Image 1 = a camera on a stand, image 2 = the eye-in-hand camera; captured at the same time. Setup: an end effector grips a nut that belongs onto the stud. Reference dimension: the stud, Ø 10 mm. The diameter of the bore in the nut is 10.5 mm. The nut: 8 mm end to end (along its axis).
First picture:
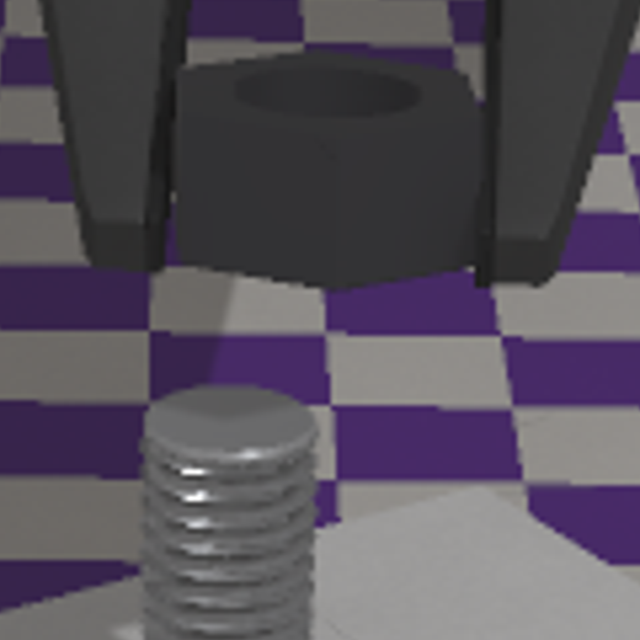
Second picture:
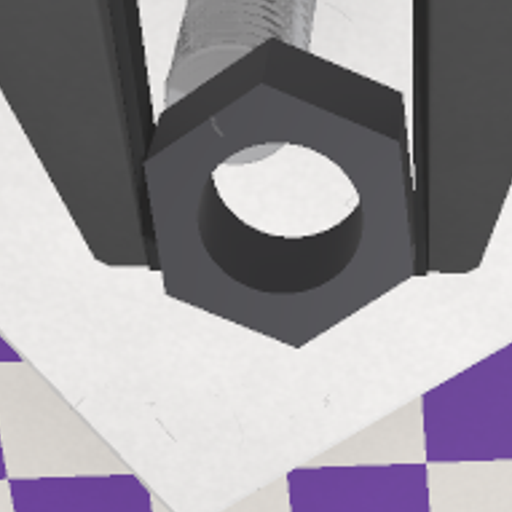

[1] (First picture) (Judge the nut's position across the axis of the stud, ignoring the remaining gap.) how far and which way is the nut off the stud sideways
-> 4.9 mm right
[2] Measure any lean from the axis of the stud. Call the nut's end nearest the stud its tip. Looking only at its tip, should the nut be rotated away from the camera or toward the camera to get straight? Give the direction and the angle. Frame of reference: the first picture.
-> Away from the camera, 5.1°
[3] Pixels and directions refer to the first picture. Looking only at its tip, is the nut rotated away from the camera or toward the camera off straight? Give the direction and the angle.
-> Toward the camera, 5.1°
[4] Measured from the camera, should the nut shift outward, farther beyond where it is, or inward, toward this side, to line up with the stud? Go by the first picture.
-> Inward
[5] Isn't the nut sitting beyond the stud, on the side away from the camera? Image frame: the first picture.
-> Yes
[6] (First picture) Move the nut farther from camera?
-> No
